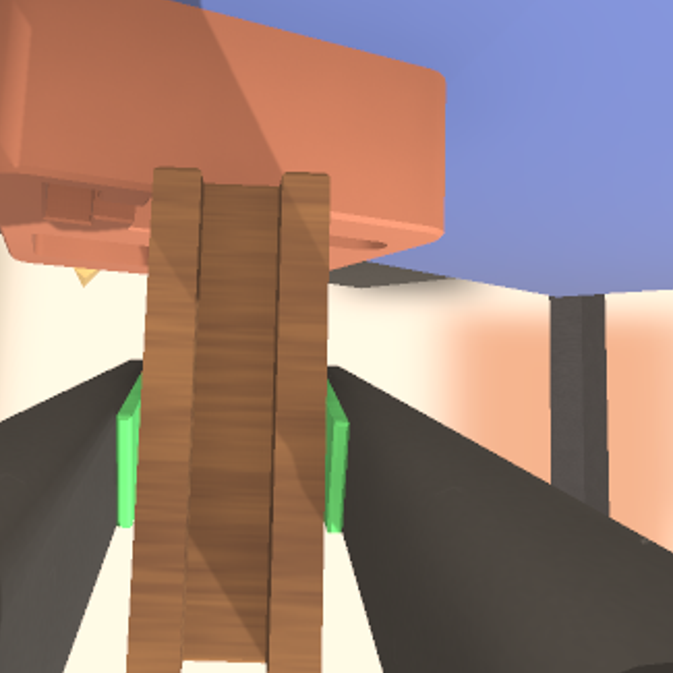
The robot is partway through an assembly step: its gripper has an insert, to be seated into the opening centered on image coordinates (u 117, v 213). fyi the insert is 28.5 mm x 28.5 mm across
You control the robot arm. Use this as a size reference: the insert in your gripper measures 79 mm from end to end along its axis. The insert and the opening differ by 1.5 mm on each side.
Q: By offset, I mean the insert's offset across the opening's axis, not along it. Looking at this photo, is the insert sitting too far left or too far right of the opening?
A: It's sitting too far right.
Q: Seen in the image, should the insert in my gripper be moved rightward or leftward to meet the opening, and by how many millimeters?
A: Leftward, 25 mm
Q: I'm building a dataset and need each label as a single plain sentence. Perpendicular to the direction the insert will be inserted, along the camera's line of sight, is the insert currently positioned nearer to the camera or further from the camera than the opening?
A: It is positioned nearer to the camera.
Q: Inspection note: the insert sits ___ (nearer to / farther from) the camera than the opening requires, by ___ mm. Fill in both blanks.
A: Nearer to, 27 mm
